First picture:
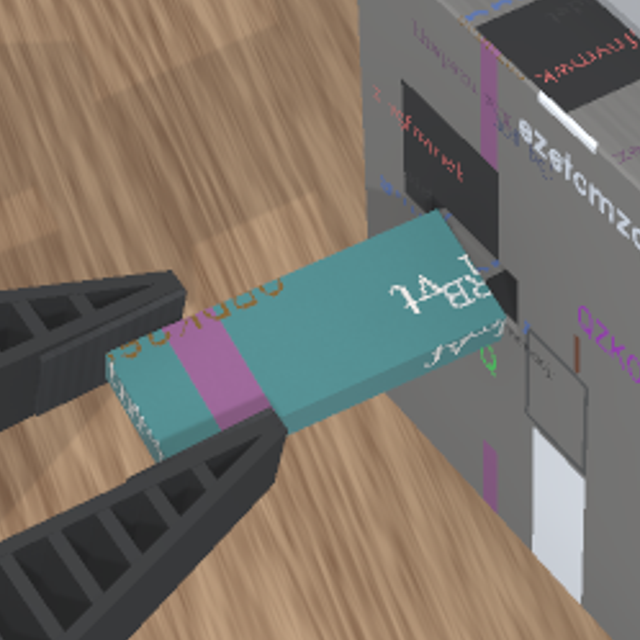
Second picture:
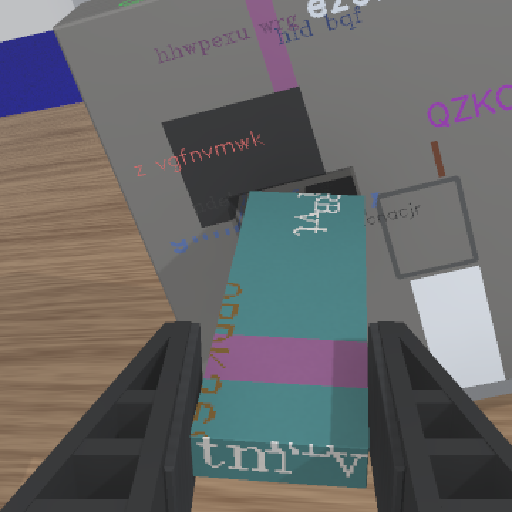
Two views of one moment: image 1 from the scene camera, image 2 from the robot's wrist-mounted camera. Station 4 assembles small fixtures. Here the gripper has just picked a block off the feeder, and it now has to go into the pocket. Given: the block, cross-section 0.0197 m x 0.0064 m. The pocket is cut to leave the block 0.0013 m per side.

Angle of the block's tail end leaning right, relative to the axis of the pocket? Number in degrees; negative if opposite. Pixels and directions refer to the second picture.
-3
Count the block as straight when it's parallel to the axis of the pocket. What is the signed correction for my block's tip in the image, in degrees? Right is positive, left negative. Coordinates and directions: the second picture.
-3°
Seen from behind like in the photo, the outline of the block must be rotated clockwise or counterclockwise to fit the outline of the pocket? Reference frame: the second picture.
counterclockwise
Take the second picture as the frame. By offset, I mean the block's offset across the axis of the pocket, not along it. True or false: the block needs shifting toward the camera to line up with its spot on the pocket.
False
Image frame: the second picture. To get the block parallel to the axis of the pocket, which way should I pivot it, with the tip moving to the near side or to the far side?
Far side
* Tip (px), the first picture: (469, 274)
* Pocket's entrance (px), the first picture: (471, 260)
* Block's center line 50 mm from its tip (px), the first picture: (156, 412)
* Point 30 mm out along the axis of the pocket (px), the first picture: (291, 344)
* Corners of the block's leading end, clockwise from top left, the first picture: (437, 208), (507, 316), (501, 339), (433, 232)
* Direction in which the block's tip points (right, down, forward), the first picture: [0.88, -0.41, 0.25]
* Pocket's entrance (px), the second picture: (295, 207)
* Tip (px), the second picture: (306, 209)
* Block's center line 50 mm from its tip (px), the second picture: (280, 442)
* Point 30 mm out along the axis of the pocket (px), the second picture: (289, 312)
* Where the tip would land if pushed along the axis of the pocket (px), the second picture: (306, 204)
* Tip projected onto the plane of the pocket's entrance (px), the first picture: (479, 269)
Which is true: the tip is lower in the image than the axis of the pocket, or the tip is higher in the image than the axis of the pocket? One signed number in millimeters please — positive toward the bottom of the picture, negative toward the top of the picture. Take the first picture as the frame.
2
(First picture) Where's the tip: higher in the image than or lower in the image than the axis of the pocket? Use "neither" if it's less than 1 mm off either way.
Lower
